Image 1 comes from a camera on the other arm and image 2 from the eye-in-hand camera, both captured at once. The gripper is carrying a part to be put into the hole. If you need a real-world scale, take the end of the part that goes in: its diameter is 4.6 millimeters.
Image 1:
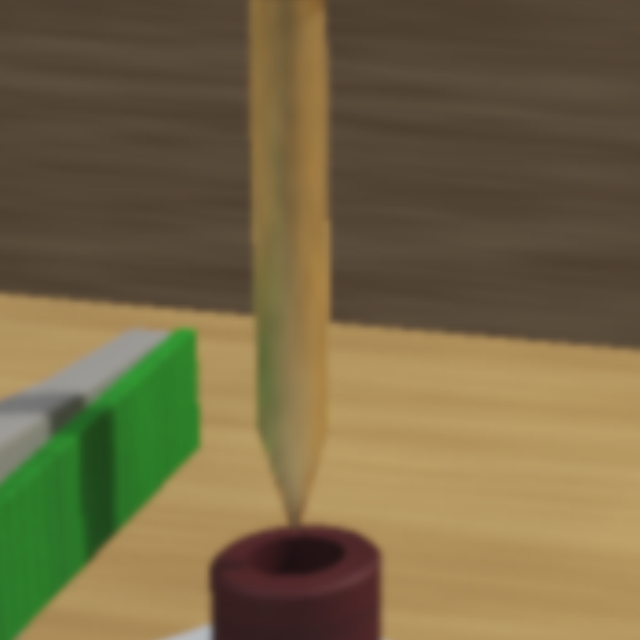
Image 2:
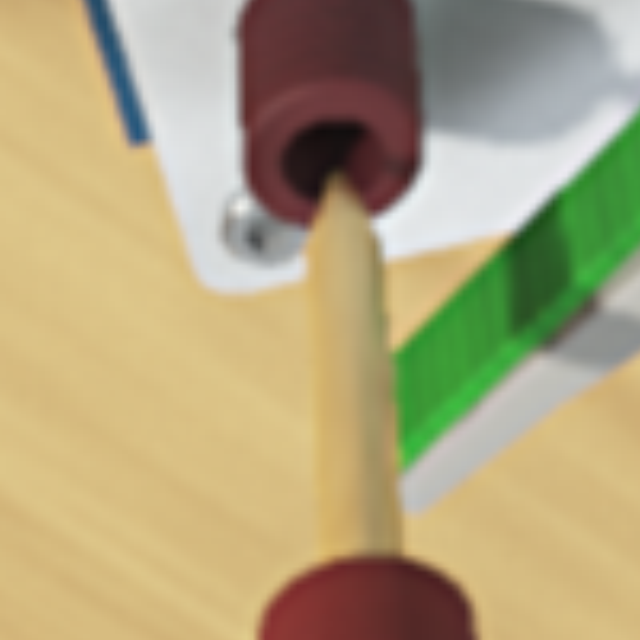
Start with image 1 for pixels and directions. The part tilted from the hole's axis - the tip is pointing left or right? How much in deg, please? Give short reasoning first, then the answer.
Tip at (295, 526)
30 mm back along its center line: (288, 76)
If it were straight, that would be at (288, 76)
The difference has a component of 0.0 px right
At about 16.77 px/mm, that's 0.0 / 16.77 = 0.0 mm
Its back end leans asin(0.0 / 30) = 0° that way
Answer: 0°
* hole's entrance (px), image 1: (296, 555)
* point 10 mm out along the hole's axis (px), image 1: (294, 411)
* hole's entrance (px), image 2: (333, 161)
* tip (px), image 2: (339, 178)
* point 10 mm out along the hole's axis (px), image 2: (339, 270)
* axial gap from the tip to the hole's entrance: 2.3 mm
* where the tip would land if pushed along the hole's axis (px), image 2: (337, 153)
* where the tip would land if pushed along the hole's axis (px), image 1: (295, 559)
